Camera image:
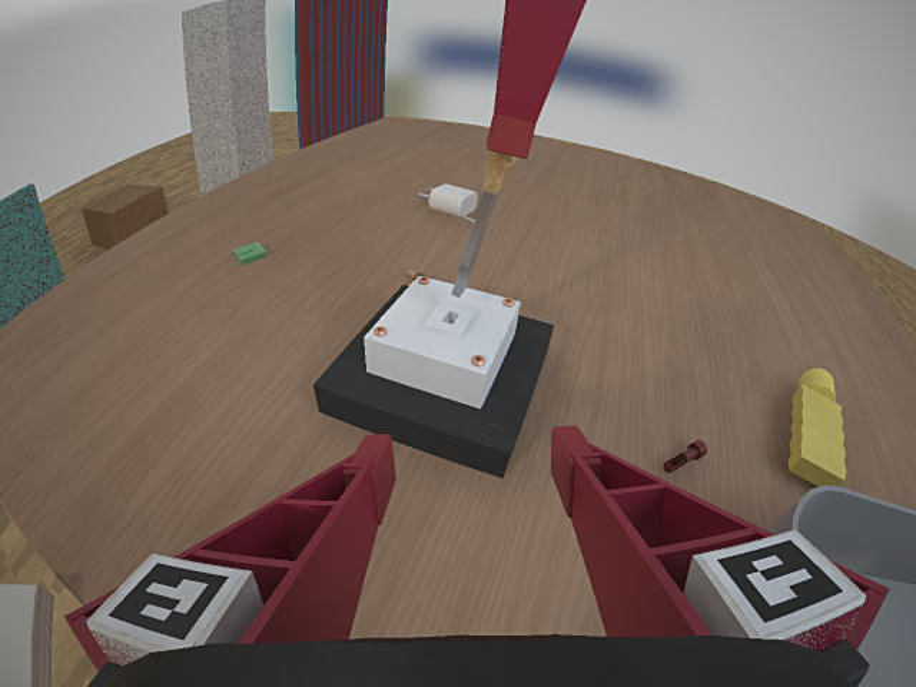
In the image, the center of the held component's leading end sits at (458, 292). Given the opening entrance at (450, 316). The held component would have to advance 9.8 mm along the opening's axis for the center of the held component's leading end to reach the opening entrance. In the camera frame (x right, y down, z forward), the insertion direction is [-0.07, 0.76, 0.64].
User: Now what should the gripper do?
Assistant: Tilt the held component's top 11 deg to the left and 3 deg away from the viewer, pivoting on its tip. Shift the held component 2.5 mm to the left and 6.1 mm toward the viewer. Then push it straight in.
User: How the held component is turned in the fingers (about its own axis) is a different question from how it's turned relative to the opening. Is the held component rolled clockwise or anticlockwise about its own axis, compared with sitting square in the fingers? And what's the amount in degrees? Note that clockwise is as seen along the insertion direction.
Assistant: Can't tell exactly from this view: probably between 34 deg clockwise and 0 deg. I'd look again from closer, or from another side.
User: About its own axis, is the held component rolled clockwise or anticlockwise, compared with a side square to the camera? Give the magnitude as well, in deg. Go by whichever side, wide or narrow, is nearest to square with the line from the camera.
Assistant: Hard to tell from this view: somewhere between 17 deg clockwise and 17 deg anticlockwise. I'd look again from closer, or from another side.
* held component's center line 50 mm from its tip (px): (490, 196)
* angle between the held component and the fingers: 13 deg
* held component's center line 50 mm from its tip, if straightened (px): (466, 190)
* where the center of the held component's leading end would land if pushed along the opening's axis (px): (456, 309)
